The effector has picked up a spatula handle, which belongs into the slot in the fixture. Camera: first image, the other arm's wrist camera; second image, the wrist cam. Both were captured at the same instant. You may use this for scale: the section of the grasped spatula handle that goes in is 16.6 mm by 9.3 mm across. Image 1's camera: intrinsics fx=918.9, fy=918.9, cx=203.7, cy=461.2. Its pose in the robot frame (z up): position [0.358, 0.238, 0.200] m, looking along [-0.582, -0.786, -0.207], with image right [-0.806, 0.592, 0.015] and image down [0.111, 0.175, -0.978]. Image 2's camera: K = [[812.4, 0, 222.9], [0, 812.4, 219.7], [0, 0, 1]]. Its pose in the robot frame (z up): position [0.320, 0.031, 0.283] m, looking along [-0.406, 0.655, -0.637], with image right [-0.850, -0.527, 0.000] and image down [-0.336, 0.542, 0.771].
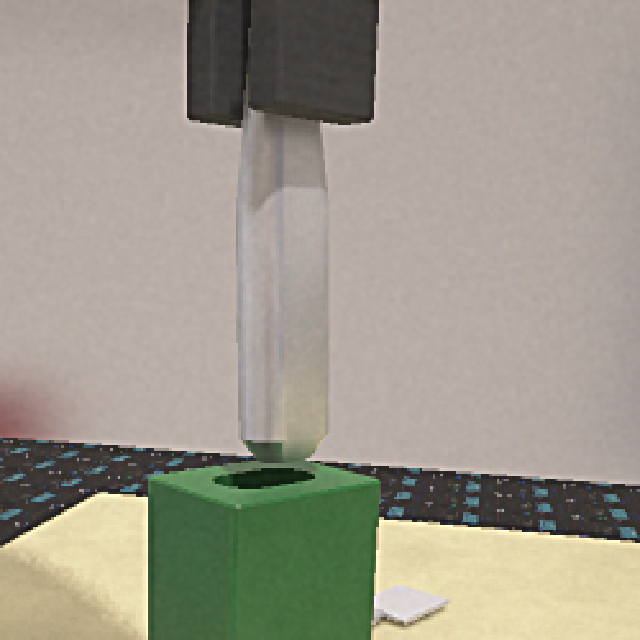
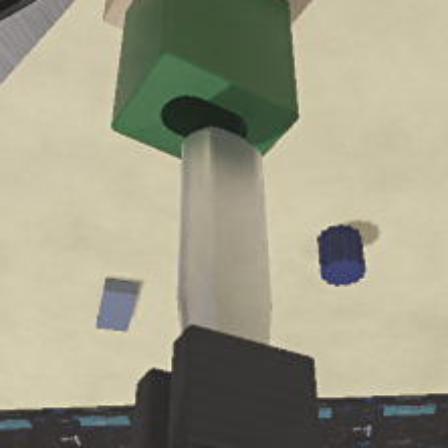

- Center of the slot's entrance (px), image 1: (264, 477)
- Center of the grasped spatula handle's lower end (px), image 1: (284, 458)
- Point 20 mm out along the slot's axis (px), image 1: (268, 353)
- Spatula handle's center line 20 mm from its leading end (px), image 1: (283, 334)
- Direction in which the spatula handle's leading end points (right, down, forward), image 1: [0.02, 0.98, 0.18]
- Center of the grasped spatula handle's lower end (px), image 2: (222, 141)
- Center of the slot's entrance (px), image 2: (204, 123)
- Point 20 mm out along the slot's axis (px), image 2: (202, 200)
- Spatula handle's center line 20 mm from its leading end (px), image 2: (223, 216)
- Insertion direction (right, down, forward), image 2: [0.00, -0.77, 0.64]
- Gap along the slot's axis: 2.7 mm
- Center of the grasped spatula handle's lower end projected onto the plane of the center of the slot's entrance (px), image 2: (222, 131)
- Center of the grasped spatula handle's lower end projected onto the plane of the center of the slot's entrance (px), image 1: (284, 474)
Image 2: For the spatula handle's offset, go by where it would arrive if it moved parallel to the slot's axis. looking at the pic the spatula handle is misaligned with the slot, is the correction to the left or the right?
to the left
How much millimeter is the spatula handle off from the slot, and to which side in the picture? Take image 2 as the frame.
3.5 mm to the right
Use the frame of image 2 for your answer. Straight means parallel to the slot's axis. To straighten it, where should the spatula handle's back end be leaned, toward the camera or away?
It should be leaned away from the camera.
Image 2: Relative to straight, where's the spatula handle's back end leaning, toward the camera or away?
It's leaning toward the camera.
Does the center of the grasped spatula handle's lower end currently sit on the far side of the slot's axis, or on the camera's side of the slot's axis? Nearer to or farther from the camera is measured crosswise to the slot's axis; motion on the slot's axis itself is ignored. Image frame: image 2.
Far side
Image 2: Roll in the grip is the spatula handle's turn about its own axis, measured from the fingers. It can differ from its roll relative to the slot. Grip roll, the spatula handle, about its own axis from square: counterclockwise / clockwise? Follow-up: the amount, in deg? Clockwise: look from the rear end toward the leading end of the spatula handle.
Clockwise, 1°
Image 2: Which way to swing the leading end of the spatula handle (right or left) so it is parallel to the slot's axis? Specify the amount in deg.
Right, 1°
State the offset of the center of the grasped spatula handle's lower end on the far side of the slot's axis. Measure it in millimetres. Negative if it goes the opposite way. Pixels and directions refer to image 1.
2.7
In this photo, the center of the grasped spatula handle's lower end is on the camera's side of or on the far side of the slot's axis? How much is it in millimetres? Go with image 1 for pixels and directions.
Far side, 2.7 mm
